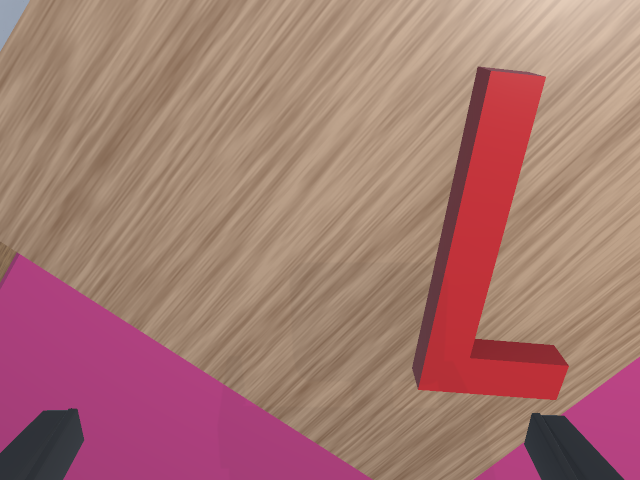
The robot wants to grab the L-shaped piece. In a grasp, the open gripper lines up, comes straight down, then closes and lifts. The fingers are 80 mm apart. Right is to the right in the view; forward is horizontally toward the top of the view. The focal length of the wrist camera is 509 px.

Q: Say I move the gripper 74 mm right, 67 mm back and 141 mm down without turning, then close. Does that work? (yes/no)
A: yes
